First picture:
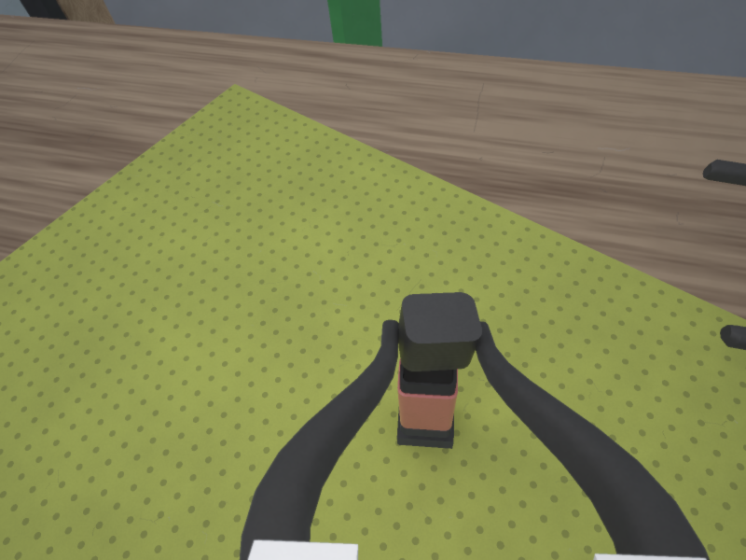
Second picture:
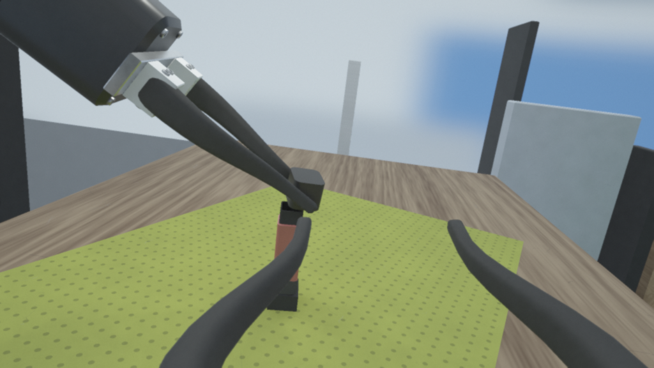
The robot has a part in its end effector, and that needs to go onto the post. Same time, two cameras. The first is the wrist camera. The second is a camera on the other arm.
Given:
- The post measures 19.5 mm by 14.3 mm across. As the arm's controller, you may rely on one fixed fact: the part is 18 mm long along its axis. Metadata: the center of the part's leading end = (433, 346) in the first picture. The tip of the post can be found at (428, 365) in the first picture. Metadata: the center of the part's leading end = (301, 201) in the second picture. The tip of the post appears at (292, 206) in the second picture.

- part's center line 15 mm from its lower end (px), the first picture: (440, 321)
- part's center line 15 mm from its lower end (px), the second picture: (306, 179)
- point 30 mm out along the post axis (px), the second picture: (296, 160)
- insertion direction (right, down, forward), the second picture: [-0.12, 0.96, 0.26]
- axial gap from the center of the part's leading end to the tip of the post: 4.2 mm
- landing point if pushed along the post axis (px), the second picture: (300, 208)
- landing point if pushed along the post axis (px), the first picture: (433, 351)
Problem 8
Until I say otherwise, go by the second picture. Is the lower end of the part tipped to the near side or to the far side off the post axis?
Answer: far side
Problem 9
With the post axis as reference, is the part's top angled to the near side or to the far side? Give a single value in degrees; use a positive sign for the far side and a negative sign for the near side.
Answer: -6
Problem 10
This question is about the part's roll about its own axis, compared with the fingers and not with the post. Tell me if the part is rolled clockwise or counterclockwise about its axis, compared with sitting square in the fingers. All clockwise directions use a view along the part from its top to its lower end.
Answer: counterclockwise
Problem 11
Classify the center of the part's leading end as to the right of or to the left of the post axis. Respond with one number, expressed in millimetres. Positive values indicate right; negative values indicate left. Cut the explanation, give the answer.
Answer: 5.5
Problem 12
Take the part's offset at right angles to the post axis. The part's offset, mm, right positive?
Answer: 5.5 mm
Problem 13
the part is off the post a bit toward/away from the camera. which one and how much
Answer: toward, 1.3 mm
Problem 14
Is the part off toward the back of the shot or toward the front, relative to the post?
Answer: Toward the front
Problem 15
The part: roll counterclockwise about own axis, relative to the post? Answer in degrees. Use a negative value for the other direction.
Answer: 10
